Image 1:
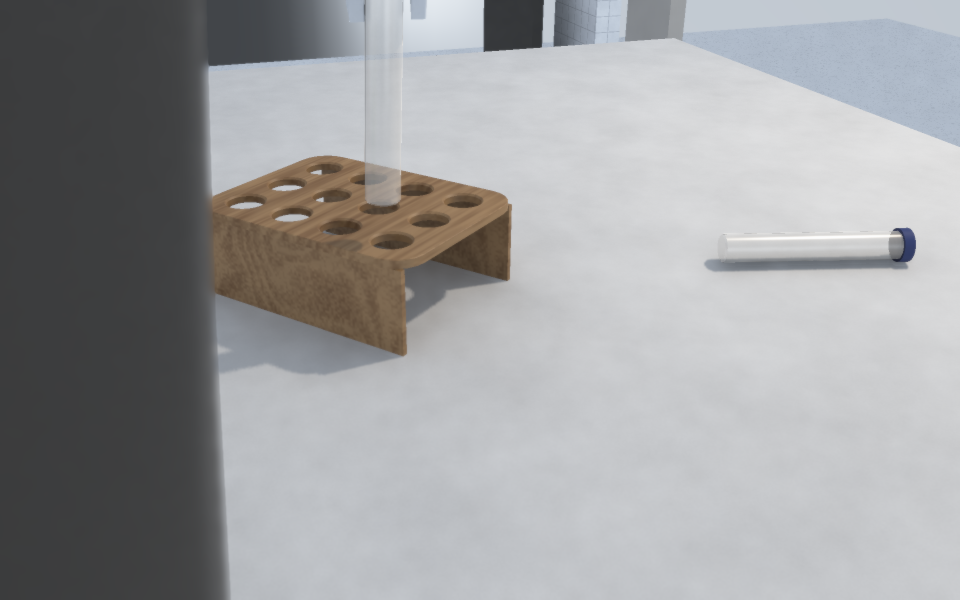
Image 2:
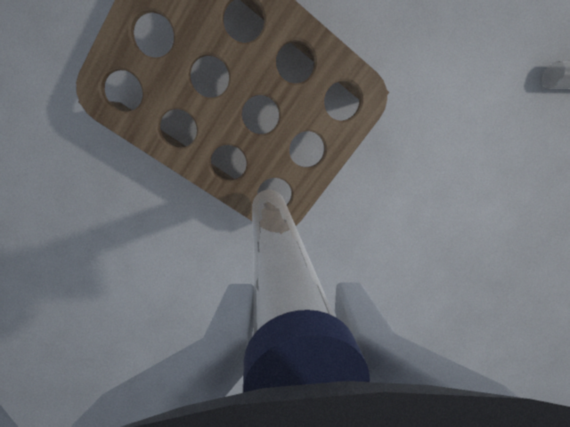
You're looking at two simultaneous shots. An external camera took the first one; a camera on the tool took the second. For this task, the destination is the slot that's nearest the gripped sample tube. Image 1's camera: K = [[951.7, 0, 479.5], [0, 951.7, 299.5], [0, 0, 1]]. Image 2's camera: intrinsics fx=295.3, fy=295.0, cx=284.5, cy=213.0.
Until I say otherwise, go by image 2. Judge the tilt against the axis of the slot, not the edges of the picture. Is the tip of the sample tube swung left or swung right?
It's swung left.
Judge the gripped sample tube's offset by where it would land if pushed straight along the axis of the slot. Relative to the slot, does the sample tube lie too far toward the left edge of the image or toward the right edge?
It lies too far toward the left edge.
